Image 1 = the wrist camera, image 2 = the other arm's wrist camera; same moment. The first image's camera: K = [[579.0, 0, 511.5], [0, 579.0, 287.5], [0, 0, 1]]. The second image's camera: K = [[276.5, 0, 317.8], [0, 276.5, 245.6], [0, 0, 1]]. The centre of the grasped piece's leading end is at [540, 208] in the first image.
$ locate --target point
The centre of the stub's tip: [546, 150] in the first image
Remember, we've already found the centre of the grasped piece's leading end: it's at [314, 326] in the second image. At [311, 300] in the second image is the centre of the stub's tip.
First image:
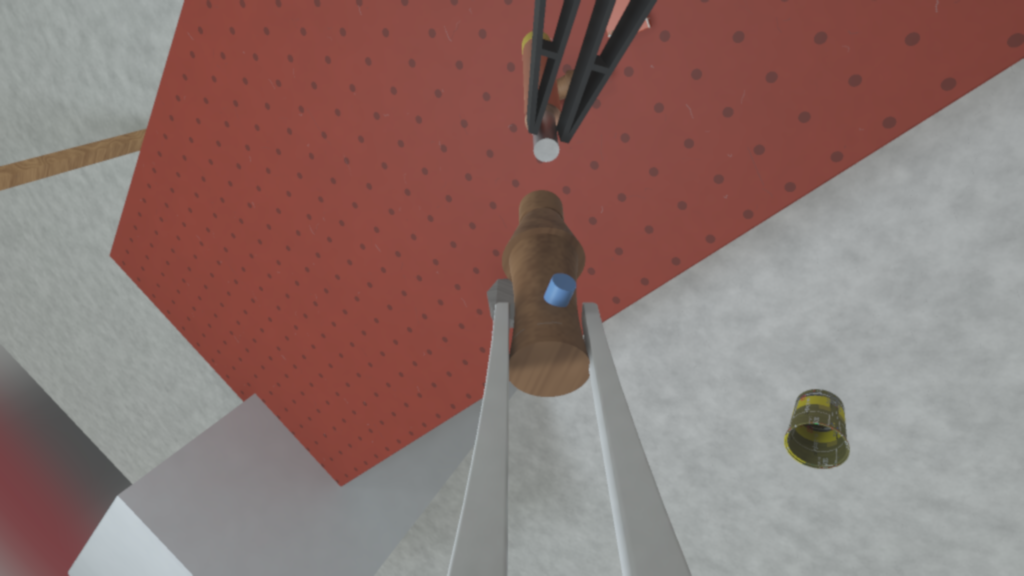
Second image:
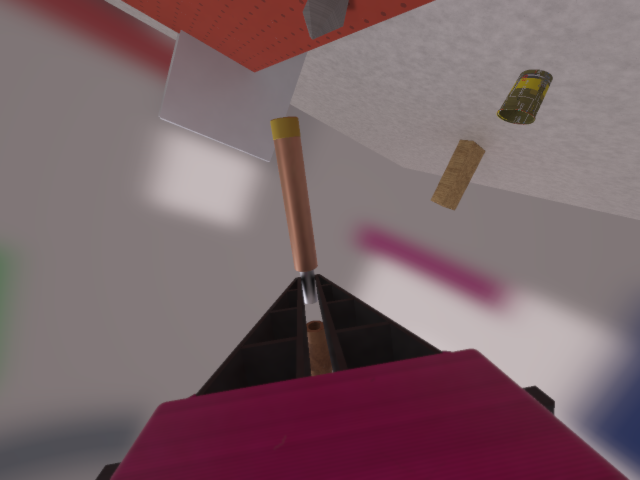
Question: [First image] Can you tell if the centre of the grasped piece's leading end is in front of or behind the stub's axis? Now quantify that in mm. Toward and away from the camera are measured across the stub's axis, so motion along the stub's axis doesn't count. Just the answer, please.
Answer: 8.0 mm behind

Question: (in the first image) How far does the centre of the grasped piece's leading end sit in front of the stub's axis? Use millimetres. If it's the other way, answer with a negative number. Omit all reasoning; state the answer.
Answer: -8.0

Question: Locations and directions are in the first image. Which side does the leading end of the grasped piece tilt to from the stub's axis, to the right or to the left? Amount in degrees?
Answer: 1 deg right

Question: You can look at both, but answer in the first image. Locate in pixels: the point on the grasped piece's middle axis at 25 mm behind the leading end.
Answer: [543, 252]

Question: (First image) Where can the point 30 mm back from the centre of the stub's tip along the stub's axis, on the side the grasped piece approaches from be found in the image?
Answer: [550, 193]

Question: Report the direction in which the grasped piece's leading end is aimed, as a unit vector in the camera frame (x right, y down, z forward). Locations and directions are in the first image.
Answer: [0.01, -0.66, 0.75]

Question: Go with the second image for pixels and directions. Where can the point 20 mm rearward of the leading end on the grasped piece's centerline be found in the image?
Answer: [317, 348]

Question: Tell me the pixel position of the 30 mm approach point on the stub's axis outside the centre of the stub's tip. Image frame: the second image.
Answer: [316, 337]

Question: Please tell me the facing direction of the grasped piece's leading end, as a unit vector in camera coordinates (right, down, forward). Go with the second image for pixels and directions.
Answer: [-0.11, -0.94, -0.32]

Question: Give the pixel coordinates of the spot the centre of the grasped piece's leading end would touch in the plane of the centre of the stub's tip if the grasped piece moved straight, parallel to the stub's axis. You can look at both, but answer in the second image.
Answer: [309, 294]

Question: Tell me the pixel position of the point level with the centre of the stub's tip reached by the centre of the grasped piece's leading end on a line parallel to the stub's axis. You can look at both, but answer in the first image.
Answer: [538, 170]
